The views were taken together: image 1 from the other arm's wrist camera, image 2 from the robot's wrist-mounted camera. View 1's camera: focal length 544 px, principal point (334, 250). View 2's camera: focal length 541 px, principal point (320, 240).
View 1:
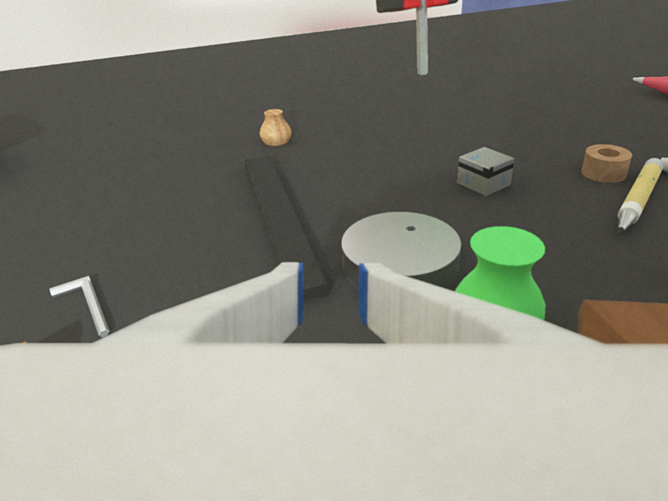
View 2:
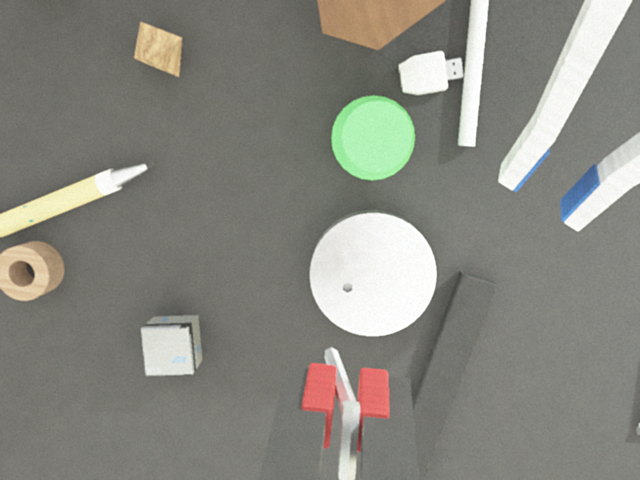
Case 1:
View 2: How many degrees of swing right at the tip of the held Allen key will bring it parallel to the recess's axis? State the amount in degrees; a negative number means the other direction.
7

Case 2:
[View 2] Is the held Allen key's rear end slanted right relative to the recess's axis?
Yes

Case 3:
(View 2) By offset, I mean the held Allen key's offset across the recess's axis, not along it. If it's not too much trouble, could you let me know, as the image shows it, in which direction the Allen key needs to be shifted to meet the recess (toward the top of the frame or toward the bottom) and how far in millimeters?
Toward the top of the frame, 2.1 mm

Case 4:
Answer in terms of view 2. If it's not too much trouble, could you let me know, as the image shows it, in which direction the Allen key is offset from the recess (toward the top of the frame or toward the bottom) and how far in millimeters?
Toward the bottom of the frame, 2.1 mm

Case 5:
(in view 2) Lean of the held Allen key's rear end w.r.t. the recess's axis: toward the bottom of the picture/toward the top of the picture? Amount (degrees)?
Up, 4°

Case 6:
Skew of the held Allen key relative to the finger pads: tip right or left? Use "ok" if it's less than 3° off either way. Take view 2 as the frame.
Left
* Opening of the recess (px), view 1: (410, 228)
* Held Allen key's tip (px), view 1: (422, 73)
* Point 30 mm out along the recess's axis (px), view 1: (412, 168)
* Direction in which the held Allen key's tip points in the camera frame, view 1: [0.12, 0.75, 0.65]
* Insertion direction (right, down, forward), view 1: [0.05, 0.83, 0.55]
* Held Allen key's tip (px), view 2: (330, 353)
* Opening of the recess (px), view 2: (347, 287)
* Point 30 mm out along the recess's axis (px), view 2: (348, 308)
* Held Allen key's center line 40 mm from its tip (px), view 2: (349, 410)
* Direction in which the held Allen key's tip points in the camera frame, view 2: [-0.08, -0.10, 0.99]
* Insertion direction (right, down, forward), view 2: [0.05, -0.17, 0.98]
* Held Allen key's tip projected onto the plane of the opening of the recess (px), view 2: (334, 292)
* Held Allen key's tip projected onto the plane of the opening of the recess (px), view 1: (416, 223)
